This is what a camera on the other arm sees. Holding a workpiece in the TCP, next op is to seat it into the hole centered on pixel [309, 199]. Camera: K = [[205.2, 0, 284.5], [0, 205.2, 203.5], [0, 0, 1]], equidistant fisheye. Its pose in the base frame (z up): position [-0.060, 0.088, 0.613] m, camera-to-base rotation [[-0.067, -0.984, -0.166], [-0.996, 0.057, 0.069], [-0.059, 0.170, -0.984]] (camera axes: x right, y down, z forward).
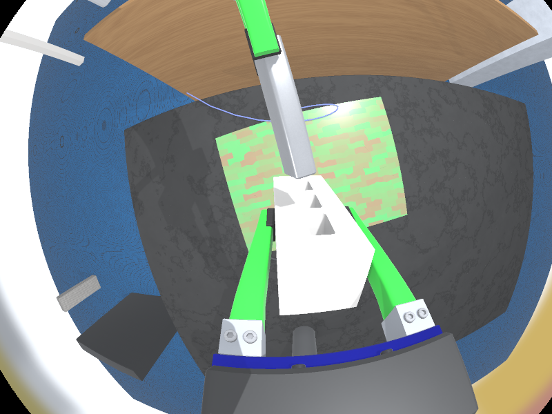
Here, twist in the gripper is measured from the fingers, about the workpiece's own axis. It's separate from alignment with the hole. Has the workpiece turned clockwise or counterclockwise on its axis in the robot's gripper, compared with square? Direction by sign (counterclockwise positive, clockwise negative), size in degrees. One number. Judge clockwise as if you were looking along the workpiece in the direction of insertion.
14
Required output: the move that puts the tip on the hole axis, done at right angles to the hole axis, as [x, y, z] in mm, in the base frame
[3.8, -8.1, -16.3]
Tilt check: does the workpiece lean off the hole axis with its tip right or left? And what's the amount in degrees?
14° right
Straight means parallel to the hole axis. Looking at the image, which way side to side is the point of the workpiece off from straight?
Right
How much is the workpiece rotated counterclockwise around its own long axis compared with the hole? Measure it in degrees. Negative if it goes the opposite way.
14
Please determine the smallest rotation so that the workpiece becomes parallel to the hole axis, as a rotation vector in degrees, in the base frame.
[3, -4, -14]
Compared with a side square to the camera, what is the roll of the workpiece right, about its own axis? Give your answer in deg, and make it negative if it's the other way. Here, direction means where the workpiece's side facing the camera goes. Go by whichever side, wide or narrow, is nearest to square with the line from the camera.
18
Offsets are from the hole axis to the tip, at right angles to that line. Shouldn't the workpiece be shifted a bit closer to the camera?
No
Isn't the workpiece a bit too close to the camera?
Yes
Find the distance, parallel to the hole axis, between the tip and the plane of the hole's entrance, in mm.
24.9 mm
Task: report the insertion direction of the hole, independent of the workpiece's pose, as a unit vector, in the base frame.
[-0.96, 0.07, -0.26]
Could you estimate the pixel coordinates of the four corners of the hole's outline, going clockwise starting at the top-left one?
[297, 193], [315, 192], [322, 206], [302, 207]
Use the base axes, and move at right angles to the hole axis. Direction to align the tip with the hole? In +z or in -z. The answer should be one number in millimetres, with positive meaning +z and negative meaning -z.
-16.3
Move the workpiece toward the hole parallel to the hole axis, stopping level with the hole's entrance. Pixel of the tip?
[299, 209]
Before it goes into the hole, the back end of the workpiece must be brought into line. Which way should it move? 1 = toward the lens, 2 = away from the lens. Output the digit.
1
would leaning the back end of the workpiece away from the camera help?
no
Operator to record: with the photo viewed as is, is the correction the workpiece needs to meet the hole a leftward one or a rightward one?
Rightward
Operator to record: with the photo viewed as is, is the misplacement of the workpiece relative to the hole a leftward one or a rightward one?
Leftward
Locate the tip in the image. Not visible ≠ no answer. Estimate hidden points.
[299, 173]
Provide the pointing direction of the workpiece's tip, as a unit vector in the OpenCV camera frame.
[0.25, 0.91, 0.34]
